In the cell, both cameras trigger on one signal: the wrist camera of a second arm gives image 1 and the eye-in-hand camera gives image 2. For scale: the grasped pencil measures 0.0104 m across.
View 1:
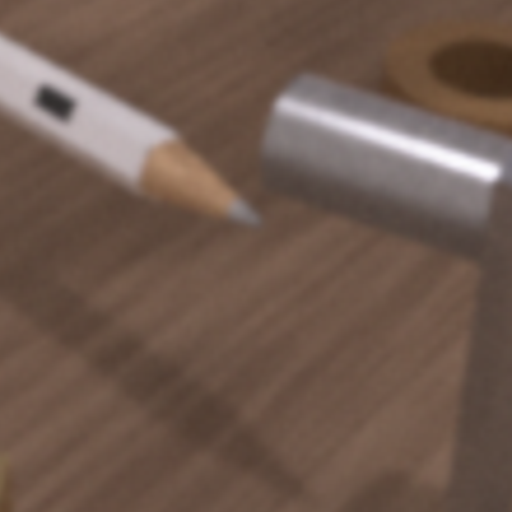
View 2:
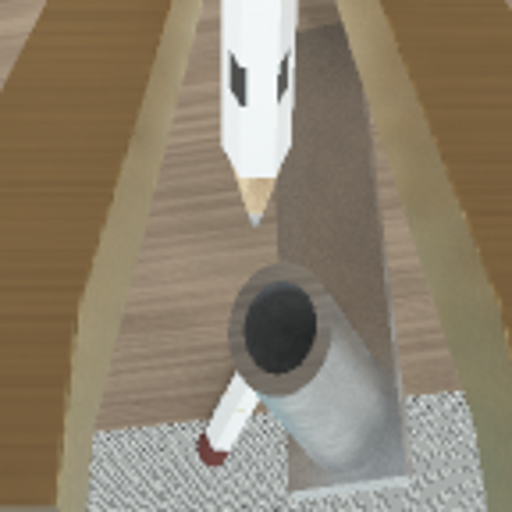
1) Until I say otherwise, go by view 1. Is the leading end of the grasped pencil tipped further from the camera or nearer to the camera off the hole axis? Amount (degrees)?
nearer, 19°
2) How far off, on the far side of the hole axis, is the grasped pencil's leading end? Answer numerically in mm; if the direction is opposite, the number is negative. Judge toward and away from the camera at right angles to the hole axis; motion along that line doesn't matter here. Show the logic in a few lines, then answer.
View 1: leading end at (260, 224), hole at (289, 133)
View 2: leading end at (255, 222), hole at (280, 326)
Let g be the gap along the axis, d the offset away from view 1's camera, and s the offset downward in view 1
s ≈ 12.7 mm
In view 1 it looks -0.2 mm out along the axis: 0.94 g - 0.35 d + 0.01 s = -0.2
In view 2 it looks 6.4 mm across the axis (right is positive): 1.0 d + 0.08 s = 6.4
Solving: g = 1.7 mm, d = 5.4 mm
Answer: 5.4
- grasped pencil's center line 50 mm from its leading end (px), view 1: (38, 96)
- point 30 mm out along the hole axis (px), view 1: (97, 70)
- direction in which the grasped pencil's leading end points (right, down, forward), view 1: [0.70, 0.33, -0.64]
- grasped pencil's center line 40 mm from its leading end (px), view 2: (258, 63)
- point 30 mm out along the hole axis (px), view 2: (210, 236)
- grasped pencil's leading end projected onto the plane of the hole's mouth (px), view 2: (258, 227)
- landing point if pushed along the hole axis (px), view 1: (272, 228)
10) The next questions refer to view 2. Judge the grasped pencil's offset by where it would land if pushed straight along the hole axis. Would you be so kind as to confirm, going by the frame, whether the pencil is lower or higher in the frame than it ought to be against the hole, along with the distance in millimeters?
Higher, 13.5 mm
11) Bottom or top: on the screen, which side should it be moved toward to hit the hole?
bottom
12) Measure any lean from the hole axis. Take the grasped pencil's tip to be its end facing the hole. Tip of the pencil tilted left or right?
Left
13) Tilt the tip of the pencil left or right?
Right
